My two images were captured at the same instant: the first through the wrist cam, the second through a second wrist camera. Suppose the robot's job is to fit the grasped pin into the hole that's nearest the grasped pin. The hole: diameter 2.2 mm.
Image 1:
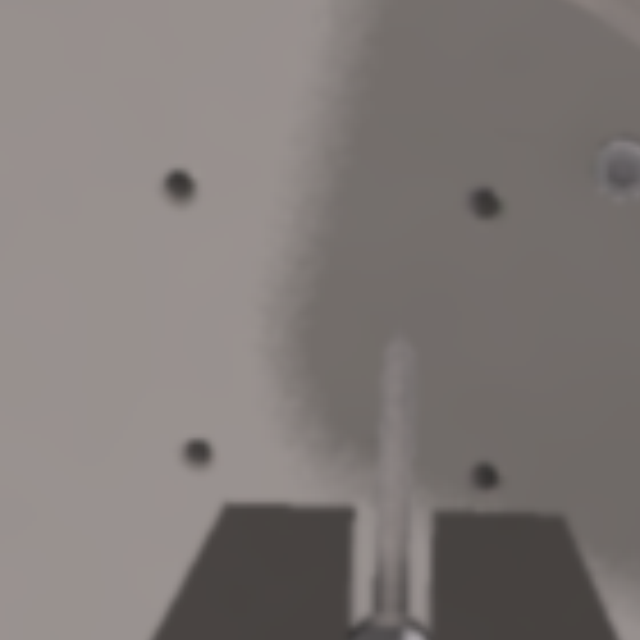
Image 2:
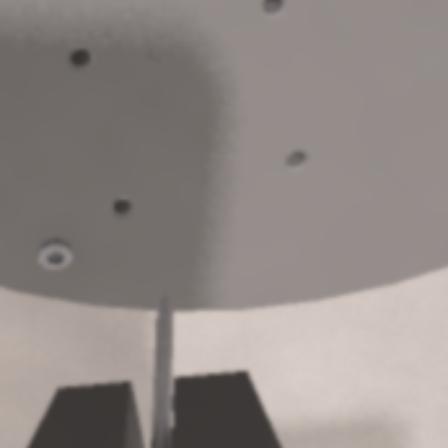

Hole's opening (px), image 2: (122, 208)

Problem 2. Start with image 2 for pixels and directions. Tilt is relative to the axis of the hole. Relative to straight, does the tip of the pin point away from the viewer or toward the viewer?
away
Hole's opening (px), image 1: (483, 207)
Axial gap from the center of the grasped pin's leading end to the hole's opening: 16.6 mm
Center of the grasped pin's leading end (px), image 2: (165, 294)
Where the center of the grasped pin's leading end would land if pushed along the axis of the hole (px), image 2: (139, 199)
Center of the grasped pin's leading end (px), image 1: (400, 329)

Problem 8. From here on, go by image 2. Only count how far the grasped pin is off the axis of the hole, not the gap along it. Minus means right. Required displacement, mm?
2.1 mm

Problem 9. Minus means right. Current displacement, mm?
-2.1 mm

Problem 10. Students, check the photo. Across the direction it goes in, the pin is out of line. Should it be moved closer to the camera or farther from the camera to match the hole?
Farther

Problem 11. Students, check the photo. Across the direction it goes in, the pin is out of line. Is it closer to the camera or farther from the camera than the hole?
Closer
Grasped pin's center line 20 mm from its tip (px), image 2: (161, 421)
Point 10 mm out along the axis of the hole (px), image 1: (456, 273)
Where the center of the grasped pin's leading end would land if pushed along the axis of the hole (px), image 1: (451, 214)

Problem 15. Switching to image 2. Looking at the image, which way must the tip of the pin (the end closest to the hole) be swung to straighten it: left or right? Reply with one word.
left

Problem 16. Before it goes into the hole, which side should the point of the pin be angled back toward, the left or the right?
It should be angled back toward the left.
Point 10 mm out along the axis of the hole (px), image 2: (137, 264)

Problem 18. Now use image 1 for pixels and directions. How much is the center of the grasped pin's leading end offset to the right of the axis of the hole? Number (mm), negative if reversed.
-1.7
